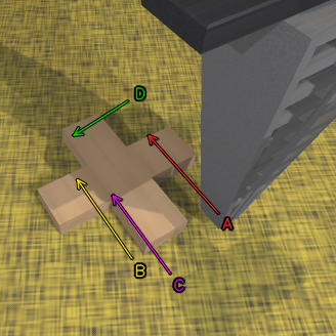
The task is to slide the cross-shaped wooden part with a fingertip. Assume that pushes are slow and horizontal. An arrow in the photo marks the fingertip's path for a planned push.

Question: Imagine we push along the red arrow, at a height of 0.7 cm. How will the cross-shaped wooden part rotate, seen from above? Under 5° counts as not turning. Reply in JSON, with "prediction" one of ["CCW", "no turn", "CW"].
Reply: {"prediction": "CCW"}
